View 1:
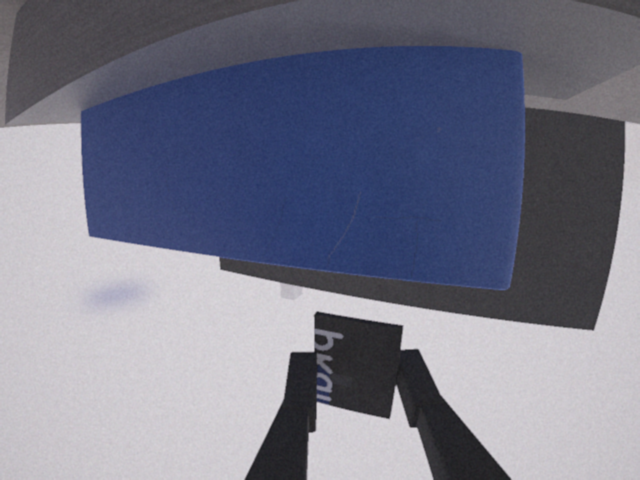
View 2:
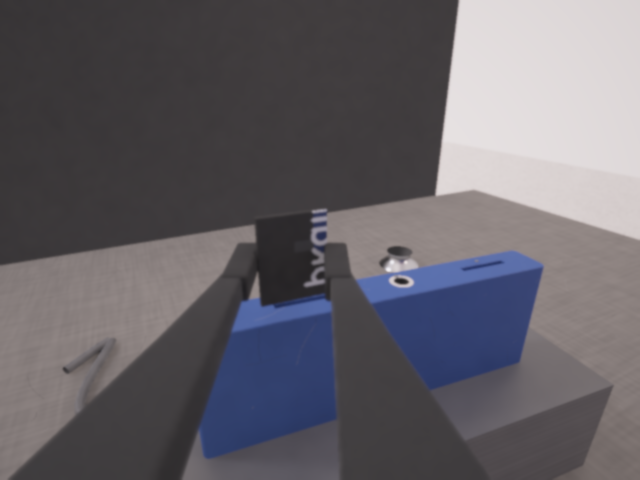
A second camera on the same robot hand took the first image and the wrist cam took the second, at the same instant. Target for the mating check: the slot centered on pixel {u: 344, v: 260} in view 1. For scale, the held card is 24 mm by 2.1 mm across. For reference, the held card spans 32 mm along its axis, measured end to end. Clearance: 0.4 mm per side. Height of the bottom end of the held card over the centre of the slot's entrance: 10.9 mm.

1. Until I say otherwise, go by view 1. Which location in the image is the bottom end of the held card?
[357, 319]

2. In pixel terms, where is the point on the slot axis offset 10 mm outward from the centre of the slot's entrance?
[343, 291]

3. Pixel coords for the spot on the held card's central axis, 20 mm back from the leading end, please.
[354, 379]

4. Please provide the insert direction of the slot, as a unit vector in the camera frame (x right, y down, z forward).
[0.00, -0.97, -0.24]

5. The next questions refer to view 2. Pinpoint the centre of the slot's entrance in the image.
[304, 300]

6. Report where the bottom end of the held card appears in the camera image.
[294, 298]

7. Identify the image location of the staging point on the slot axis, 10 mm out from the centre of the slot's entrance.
[303, 278]

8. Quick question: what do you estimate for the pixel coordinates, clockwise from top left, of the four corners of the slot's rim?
[273, 304], [331, 293], [333, 296], [275, 308]

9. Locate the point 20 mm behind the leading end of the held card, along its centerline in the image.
[292, 247]

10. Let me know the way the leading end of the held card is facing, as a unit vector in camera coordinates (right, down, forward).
[0.00, 0.92, 0.39]

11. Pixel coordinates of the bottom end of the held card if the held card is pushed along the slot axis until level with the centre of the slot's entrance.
[294, 324]

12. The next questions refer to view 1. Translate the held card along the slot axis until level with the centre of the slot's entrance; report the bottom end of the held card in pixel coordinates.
[359, 280]

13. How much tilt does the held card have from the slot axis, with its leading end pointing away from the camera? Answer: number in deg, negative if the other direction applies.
0

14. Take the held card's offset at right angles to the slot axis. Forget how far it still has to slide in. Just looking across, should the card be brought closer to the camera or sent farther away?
farther away

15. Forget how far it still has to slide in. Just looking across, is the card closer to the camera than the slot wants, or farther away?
closer

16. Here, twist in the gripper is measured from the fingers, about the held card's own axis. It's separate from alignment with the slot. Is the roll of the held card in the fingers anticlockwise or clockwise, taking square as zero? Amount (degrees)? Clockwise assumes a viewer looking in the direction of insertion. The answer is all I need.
anticlockwise, 22°

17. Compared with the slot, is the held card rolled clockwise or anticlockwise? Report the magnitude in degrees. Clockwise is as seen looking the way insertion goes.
anticlockwise, 2°
